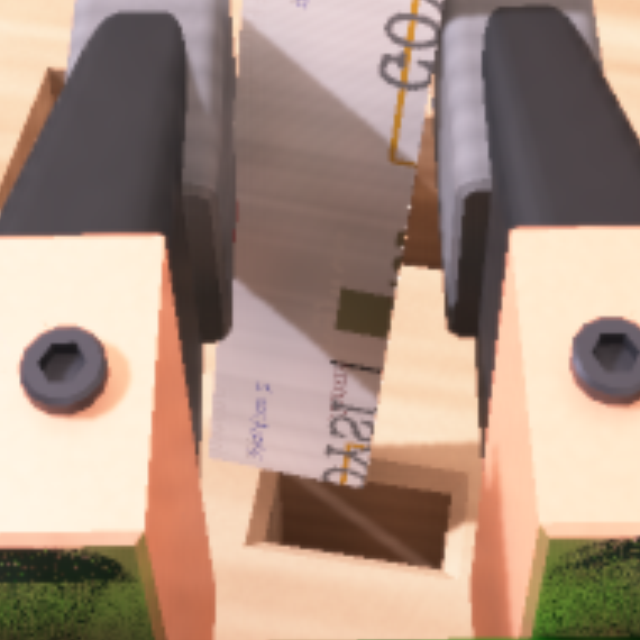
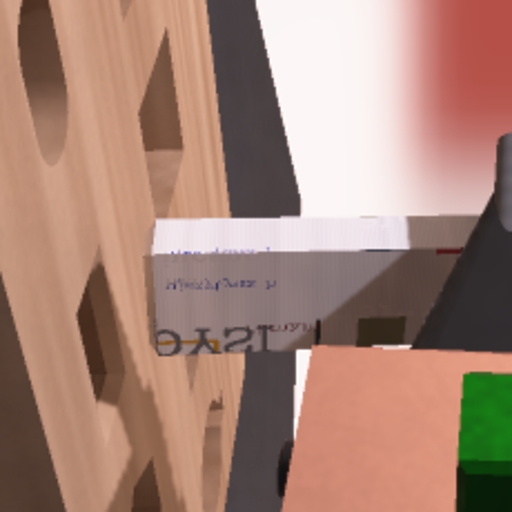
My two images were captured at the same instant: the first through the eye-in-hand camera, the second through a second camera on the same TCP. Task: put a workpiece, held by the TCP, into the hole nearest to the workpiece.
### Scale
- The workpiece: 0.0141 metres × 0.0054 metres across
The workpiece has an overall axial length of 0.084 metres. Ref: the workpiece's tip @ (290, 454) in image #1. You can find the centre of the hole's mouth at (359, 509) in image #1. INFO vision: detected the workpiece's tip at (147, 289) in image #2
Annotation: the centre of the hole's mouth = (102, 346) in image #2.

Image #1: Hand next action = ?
Swing the workpiece's rear end 5° left and 4° to the near side, pivoting on its leading end. Shift the workpiece 6 mm right and 2 mm to the near side. Then push it straight in.

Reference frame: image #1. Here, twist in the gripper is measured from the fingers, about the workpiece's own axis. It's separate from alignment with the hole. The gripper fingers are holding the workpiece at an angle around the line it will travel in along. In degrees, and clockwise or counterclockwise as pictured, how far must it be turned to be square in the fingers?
10 degrees, counterclockwise

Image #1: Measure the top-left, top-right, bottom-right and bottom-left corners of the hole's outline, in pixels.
(279, 459), (452, 485), (443, 561), (263, 533)

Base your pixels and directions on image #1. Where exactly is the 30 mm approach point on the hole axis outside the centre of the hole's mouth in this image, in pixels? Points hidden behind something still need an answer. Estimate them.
(365, 310)

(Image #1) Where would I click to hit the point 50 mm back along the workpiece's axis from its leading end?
(339, 40)

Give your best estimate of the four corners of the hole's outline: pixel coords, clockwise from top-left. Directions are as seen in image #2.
(98, 263), (121, 373), (107, 426), (82, 315)

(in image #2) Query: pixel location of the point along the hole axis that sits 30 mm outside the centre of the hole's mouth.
(393, 336)

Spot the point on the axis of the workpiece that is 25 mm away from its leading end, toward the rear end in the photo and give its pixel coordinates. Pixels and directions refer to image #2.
(392, 281)

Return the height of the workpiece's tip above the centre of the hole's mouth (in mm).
5 mm

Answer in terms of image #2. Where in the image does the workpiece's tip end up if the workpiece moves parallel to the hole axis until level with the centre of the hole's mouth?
(95, 290)

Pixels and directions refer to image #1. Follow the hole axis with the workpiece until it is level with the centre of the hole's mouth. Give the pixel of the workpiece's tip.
(290, 484)

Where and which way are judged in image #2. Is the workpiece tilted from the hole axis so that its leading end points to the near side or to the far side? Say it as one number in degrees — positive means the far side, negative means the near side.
-6

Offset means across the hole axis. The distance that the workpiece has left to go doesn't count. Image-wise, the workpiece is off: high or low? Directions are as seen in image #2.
High

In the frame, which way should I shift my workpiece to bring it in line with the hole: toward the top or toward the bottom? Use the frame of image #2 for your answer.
bottom
